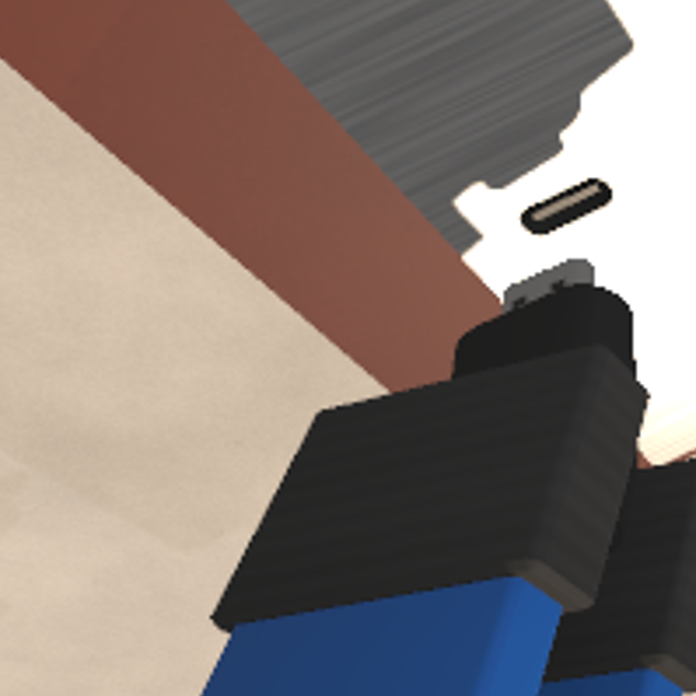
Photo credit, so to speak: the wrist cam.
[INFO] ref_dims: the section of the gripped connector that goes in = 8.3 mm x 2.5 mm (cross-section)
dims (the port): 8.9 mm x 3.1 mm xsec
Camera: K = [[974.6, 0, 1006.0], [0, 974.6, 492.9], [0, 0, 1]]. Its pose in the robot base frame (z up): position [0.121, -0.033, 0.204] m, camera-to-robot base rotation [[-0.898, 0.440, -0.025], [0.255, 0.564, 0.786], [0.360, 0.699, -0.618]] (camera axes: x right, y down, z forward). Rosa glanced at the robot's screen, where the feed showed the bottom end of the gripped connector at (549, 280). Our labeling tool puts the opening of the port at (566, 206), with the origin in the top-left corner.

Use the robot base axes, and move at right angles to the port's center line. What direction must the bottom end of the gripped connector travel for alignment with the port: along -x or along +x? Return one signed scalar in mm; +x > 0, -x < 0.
-2.6

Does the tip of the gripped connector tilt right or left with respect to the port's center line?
right

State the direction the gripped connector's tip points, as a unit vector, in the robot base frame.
[-0.12, -0.01, -0.99]

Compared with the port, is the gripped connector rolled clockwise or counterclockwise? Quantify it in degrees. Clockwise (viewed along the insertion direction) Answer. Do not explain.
counterclockwise, 3°

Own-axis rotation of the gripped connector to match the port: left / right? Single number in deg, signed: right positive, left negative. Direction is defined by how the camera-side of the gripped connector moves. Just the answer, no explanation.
+3

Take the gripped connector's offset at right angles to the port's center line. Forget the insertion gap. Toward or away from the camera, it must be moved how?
Toward the camera

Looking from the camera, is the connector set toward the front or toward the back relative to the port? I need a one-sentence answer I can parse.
It is set toward the back.

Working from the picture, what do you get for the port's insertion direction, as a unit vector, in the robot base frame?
[0.00, 0.00, -1.00]

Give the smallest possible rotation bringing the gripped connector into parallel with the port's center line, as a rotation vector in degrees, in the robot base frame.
[0, -7, 0]

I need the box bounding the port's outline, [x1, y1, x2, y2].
[520, 178, 612, 234]

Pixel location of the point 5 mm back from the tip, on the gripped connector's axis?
(547, 316)

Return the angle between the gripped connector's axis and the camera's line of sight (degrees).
38°

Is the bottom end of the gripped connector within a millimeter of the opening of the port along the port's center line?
no

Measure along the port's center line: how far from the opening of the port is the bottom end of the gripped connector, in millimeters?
10.1 mm

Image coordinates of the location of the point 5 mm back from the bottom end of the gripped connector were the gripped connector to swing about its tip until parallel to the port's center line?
(553, 313)

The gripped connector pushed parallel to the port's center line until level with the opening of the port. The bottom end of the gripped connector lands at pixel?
(542, 219)
